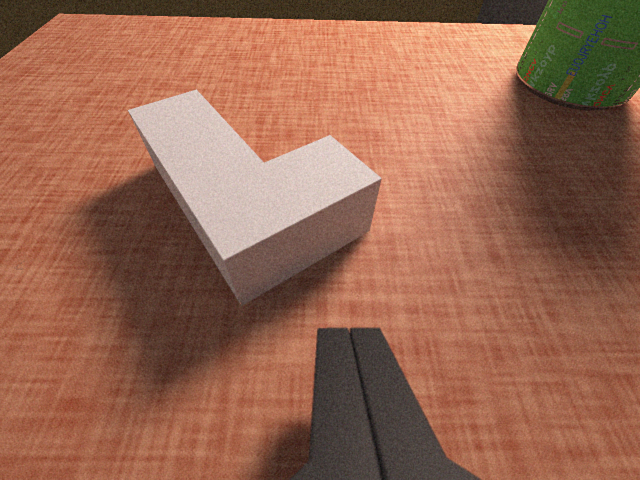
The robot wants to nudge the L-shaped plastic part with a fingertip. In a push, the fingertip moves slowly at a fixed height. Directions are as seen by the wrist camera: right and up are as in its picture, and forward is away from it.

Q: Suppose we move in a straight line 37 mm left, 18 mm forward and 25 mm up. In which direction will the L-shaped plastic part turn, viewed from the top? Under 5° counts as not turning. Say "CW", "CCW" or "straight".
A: CW

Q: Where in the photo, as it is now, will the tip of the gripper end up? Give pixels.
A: [229, 254]

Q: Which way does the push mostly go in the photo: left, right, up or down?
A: left

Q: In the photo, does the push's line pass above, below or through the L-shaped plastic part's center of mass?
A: Below it
